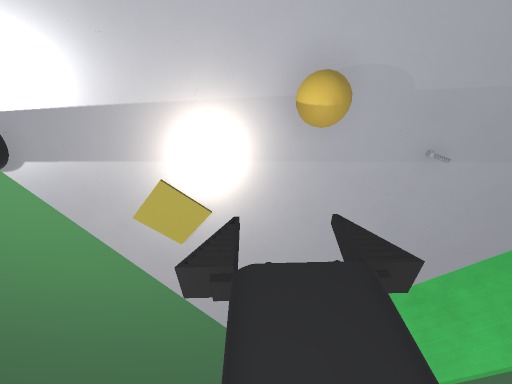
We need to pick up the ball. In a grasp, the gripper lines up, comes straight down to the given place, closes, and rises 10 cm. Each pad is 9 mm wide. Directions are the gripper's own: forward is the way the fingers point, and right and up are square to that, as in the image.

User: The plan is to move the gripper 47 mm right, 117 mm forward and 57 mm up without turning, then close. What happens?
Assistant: It's held firmly, and lifts cleanly.
